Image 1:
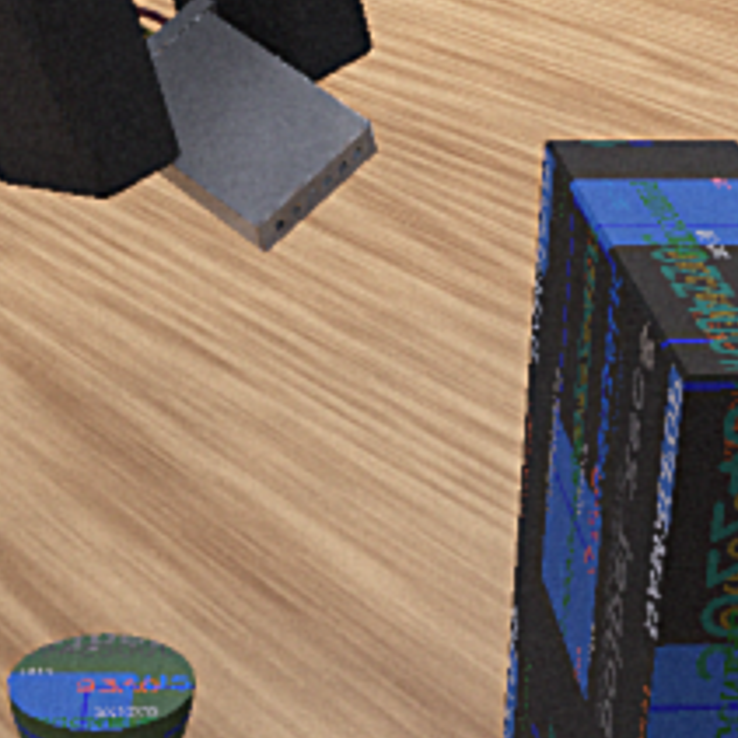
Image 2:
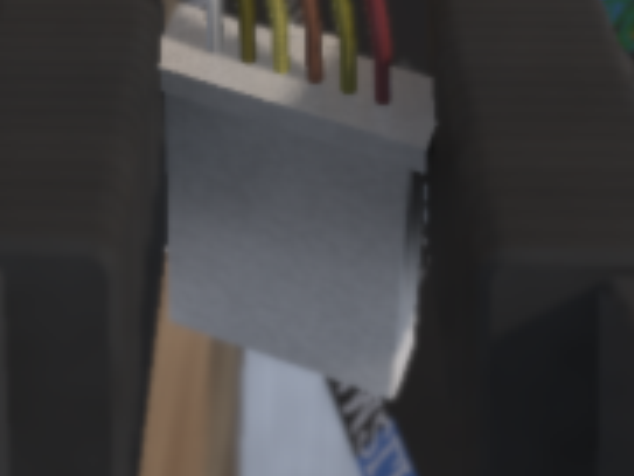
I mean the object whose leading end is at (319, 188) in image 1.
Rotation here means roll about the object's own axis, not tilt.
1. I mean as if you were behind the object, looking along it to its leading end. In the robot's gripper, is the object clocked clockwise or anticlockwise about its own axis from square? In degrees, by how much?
19.4° clockwise

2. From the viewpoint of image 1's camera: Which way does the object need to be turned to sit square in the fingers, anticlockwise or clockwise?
clockwise

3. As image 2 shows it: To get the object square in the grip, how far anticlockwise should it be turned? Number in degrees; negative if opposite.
19.4

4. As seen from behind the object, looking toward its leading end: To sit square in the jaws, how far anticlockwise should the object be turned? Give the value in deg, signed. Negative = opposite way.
19.4
